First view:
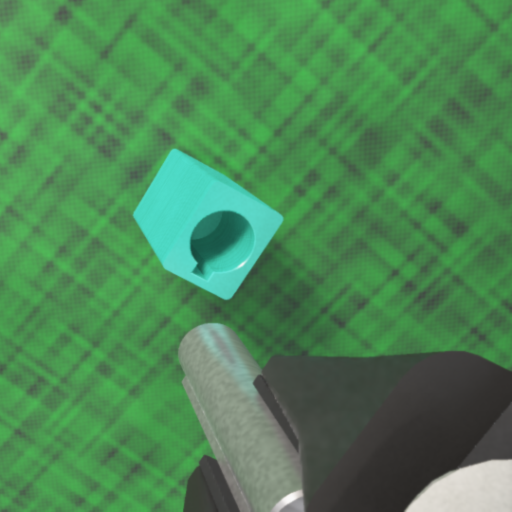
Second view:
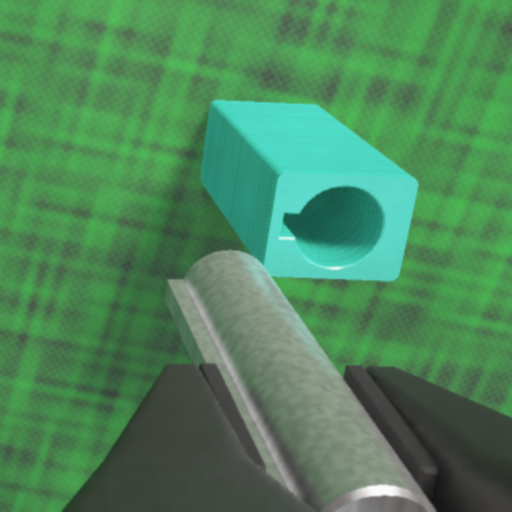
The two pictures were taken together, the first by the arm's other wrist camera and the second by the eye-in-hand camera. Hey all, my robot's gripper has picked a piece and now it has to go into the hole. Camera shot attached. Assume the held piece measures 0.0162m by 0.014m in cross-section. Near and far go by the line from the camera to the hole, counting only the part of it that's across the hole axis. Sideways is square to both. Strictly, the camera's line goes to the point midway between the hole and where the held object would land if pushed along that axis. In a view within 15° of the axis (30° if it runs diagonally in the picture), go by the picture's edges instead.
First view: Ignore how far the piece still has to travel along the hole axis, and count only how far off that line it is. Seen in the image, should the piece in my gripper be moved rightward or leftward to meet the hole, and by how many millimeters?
Rightward, 4 mm
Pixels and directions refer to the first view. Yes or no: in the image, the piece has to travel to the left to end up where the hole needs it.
No
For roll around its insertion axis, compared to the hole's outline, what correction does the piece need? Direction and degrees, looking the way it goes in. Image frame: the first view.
Clockwise 2°
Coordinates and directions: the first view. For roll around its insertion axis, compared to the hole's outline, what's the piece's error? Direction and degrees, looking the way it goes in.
Counterclockwise 2°
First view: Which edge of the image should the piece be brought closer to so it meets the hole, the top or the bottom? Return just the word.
top
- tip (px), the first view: [209, 350]
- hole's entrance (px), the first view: [222, 242]
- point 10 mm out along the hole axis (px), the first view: [236, 256]
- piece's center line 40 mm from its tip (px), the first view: [277, 468]
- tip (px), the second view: [224, 289]
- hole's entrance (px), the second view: [339, 228]
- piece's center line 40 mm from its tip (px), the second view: [322, 457]
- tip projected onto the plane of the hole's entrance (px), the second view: [207, 259]
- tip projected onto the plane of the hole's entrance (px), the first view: [197, 330]
